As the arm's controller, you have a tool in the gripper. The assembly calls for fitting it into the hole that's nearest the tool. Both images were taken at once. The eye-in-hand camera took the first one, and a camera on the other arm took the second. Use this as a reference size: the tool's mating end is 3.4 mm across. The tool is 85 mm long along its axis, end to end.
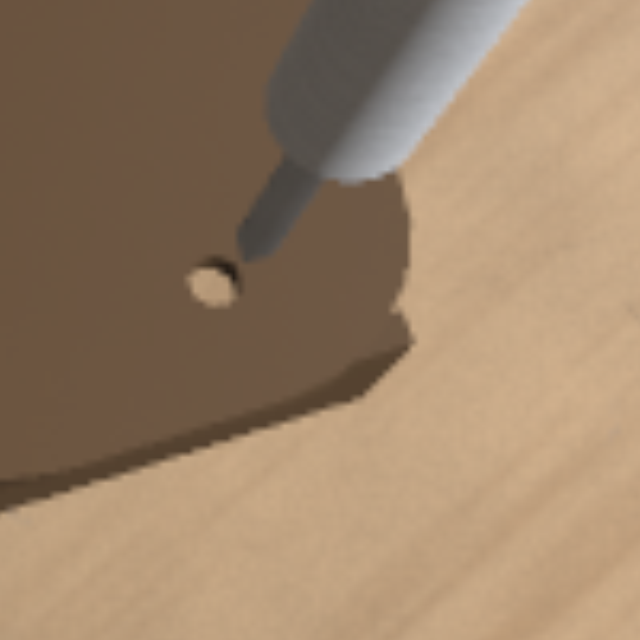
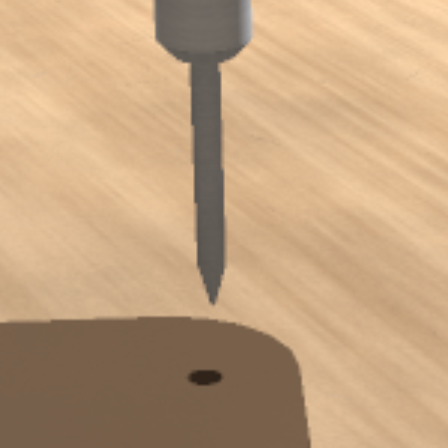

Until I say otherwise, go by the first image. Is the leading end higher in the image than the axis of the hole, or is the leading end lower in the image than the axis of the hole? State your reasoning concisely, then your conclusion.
Leading end at [244, 259], hole at [215, 281]
Gap along the axis ≈ 9.5 mm
Pushed straight in, it lands at [220, 295]
Its miss has a component of 14.3 px down in the image
Scale that way ≈ 11.16 px/mm
Offset = 14.3 / 11.16 = 1.3 mm
Answer: lower
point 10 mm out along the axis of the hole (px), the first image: [239, 242]
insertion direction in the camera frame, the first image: [0.00, 0.29, 0.96]
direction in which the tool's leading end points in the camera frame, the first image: [0.00, 0.29, 0.96]
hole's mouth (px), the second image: [204, 377]
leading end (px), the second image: [213, 304]
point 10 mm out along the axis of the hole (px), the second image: [201, 300]
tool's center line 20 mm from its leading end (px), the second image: [207, 142]
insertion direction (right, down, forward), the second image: [0.00, 0.85, 0.53]
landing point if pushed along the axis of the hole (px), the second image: [215, 376]
